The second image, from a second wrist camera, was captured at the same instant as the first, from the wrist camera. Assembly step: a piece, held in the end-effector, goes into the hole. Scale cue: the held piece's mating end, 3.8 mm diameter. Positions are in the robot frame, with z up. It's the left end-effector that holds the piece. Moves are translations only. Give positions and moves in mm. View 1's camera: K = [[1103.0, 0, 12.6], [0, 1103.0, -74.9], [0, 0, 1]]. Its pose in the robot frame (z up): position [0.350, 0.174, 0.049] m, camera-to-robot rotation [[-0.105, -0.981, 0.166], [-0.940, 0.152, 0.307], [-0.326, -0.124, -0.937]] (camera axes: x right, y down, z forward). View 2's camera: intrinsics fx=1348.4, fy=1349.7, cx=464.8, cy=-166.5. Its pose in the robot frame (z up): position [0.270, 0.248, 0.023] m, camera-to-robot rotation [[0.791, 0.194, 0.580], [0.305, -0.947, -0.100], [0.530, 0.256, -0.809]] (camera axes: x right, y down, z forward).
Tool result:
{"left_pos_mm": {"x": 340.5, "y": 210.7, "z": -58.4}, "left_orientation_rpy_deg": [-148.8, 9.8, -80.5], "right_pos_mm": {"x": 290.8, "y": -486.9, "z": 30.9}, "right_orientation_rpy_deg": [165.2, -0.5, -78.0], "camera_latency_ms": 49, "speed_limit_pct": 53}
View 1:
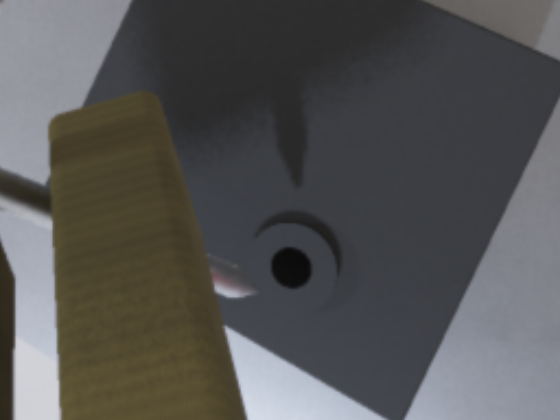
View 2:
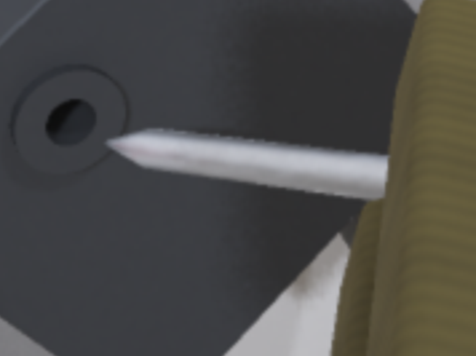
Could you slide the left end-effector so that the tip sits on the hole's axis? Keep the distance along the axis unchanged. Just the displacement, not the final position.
{"x": 0.7, "y": -3.2, "z": 0.0}

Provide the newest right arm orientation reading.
[165.2, -0.5, -78.0]
